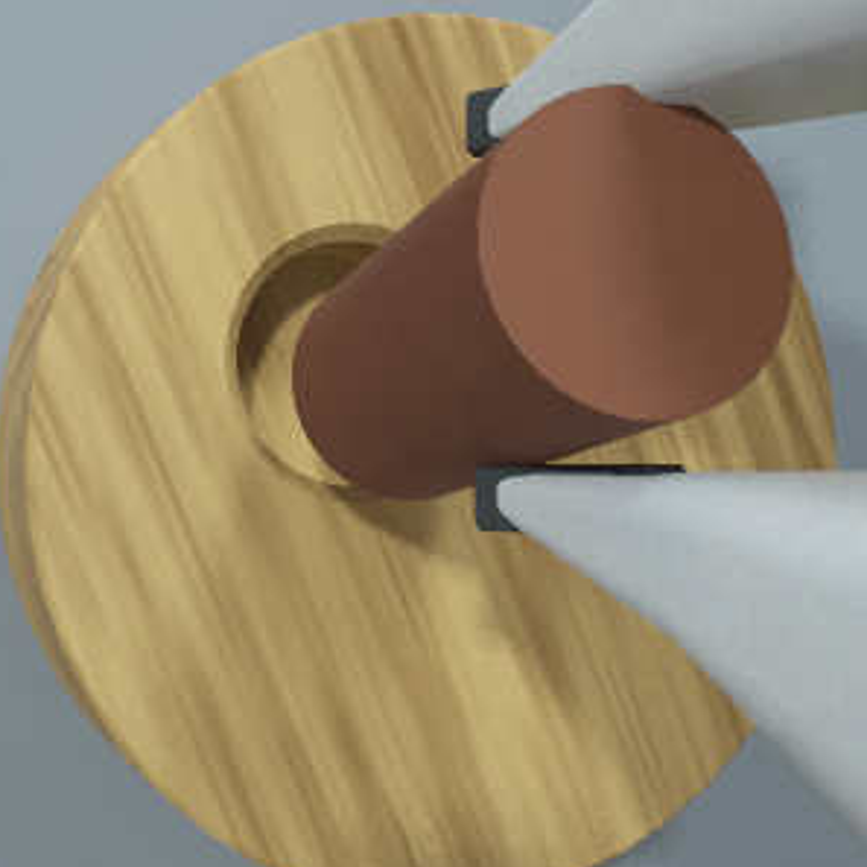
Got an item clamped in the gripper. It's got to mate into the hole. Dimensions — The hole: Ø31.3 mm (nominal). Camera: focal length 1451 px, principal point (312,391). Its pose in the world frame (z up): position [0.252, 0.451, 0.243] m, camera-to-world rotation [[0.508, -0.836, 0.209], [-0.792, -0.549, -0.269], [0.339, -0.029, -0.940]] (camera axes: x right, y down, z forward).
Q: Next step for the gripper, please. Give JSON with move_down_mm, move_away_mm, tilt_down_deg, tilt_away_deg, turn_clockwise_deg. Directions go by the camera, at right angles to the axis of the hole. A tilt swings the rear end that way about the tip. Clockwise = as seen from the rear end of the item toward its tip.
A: {"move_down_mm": -3.1, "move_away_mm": -0.6, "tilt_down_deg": 9, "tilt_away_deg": 3, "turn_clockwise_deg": 0}
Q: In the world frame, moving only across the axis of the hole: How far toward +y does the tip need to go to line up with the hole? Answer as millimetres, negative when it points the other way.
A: 2.4
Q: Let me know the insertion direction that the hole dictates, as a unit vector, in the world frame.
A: [0.00, 0.00, -1.00]
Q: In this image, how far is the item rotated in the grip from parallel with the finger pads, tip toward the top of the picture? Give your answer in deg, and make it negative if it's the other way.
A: -9
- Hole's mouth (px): (359,362)
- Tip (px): (406,383)
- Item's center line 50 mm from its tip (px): (598,273)
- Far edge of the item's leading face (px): (513,370)
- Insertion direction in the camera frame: [-0.34, 0.03, 0.94]
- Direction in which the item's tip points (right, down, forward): [-0.27, 0.18, 0.95]
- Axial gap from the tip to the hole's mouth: 12.4 mm
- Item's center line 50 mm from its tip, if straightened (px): (640,363)
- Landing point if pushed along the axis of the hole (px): (366,386)
